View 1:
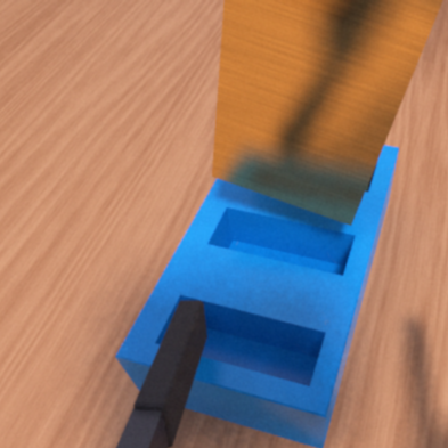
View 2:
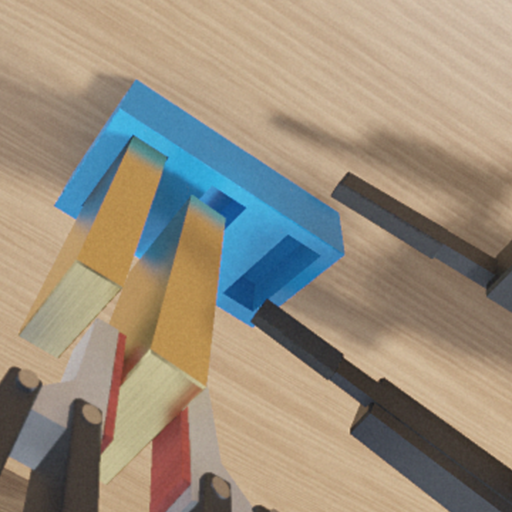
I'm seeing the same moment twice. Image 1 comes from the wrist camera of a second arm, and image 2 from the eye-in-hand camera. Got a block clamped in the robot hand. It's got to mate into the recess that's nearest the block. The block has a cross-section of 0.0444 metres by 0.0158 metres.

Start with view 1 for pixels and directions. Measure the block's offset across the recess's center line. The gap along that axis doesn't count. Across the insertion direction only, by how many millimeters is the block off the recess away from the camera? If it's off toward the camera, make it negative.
+7.6 mm
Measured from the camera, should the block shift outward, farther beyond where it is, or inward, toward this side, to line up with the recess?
Inward
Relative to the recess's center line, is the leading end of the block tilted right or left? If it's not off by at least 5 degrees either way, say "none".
Left
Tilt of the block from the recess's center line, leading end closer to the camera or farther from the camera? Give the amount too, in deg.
Closer, 1 degree
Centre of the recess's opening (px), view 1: (281, 239)
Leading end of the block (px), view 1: (288, 186)
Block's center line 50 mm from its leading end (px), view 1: (326, 25)
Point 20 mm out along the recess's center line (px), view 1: (279, 196)
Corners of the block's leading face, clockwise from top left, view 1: (232, 149), (359, 194), (349, 225), (214, 177)
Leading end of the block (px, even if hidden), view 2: (175, 245)
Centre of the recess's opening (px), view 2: (197, 230)
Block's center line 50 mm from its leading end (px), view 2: (154, 322)
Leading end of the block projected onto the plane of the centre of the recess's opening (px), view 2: (182, 219)
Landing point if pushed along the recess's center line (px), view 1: (290, 222)
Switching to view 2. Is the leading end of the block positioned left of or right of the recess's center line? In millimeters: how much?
Left, 7.3 mm
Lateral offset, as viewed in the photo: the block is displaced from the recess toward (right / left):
Left
